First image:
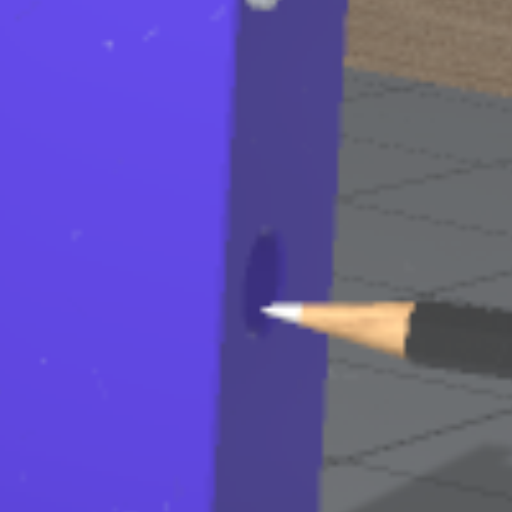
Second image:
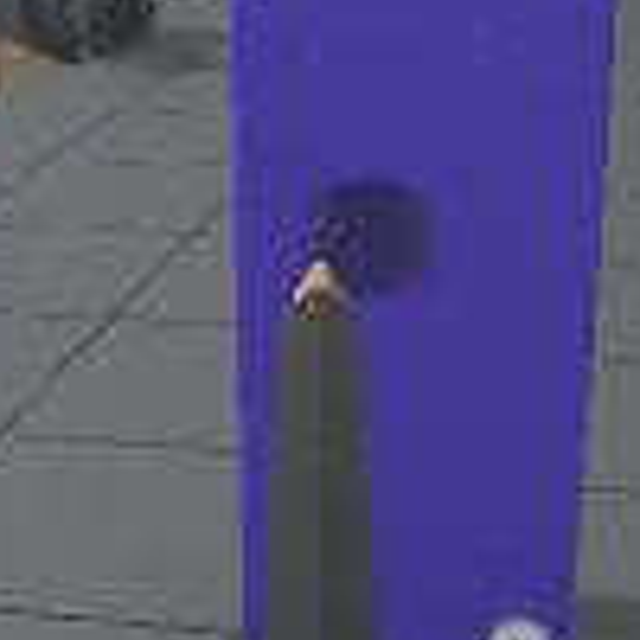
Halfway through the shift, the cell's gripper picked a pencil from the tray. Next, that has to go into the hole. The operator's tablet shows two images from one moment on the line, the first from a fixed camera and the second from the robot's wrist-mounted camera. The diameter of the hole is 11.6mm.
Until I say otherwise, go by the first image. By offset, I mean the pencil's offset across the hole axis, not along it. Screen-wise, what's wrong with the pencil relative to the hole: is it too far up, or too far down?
It's too far down on the screen.
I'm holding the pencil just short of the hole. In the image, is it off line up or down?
down
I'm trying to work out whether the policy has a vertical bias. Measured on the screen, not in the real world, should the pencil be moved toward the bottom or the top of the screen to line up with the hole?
Top
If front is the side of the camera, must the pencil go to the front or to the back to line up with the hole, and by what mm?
To the back, 4.2 mm.
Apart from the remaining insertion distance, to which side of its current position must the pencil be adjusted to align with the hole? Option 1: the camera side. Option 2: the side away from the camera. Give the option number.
2
